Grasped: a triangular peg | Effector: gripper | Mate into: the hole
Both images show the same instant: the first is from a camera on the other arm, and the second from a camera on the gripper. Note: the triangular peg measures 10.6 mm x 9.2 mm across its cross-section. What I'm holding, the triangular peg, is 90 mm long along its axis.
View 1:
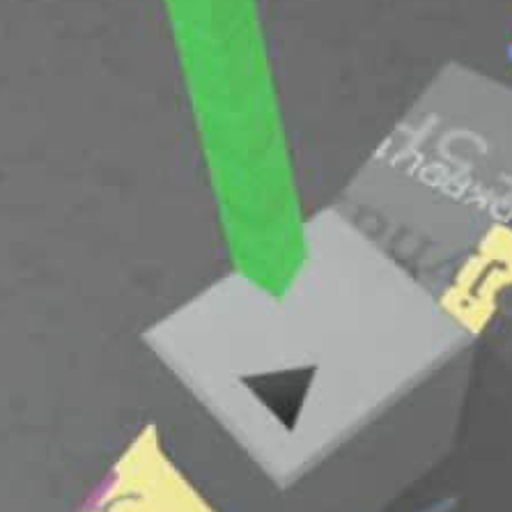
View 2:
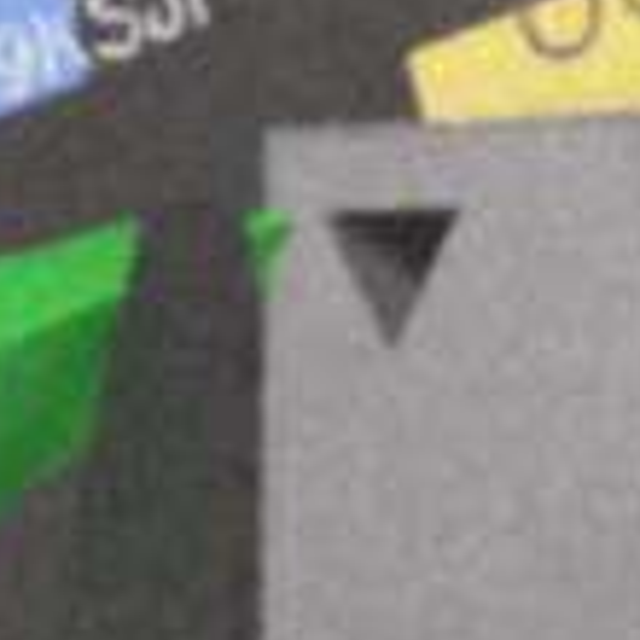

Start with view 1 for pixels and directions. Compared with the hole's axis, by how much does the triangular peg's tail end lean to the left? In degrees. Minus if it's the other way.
11
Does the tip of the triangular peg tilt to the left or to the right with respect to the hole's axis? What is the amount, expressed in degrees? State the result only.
Right, 11°
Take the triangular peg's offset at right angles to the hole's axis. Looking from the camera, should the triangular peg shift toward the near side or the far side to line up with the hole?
Near side
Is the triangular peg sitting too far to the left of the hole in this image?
Yes
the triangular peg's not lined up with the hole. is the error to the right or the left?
to the left
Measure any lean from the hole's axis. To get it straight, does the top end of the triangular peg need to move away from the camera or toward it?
Toward
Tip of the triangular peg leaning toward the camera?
Yes
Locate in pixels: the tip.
(274, 275)
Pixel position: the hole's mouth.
(282, 391)
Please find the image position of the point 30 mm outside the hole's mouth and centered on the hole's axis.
(284, 284)
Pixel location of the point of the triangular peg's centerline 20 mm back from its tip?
(246, 156)
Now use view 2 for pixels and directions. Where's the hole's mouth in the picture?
(391, 257)
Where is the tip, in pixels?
(224, 262)
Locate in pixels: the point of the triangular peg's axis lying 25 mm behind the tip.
(160, 291)
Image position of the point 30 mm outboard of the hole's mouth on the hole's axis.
(208, 268)
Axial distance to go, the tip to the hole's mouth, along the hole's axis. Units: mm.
30.6 mm
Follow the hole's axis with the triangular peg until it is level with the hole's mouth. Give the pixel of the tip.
(409, 251)
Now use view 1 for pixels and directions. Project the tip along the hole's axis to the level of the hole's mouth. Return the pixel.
(273, 385)
